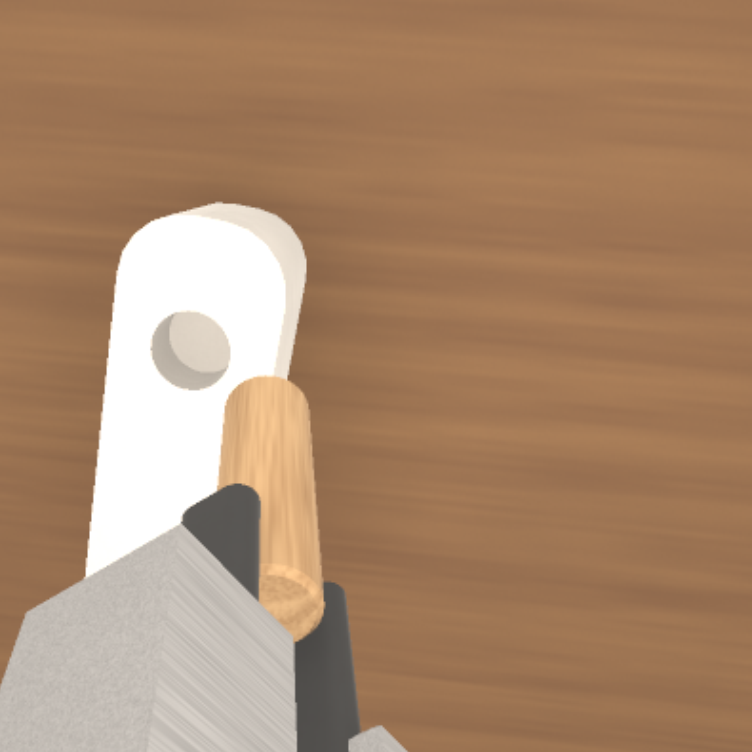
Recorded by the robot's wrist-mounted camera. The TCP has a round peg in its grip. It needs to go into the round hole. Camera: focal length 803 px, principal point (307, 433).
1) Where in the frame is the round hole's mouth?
(190, 351)
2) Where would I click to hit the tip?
(266, 409)
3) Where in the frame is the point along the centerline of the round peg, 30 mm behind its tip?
(266, 545)
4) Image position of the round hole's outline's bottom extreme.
(192, 390)
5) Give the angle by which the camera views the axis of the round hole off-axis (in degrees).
19°
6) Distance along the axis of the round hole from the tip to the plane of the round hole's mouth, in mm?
15 mm
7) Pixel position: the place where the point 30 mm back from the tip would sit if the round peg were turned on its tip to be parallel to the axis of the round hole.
(226, 490)
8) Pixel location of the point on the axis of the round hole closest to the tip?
(165, 375)
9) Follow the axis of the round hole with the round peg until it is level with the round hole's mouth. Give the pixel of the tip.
(280, 382)
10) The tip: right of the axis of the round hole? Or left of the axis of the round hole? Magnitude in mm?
right, 15 mm
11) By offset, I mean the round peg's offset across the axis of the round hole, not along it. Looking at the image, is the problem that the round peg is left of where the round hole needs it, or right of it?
It's right of it.
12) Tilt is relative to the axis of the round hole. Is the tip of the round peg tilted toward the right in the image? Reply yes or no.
no
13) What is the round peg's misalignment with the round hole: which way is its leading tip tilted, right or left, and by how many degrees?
Left, 8 degrees
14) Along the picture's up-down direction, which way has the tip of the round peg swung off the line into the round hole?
Upward
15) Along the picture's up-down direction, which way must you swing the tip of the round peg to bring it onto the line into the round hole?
Downward
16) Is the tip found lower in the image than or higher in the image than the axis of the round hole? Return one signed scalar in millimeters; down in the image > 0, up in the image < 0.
5
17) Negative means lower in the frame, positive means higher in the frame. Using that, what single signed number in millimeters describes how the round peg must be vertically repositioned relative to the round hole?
+5 mm
